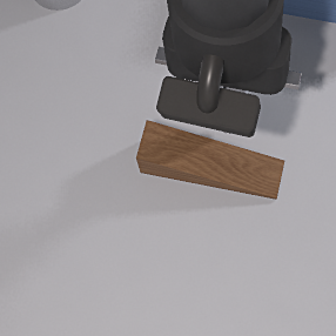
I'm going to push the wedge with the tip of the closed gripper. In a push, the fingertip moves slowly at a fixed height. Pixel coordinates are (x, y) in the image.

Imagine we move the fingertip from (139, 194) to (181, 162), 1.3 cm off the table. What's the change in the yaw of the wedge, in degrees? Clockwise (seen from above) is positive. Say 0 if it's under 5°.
14
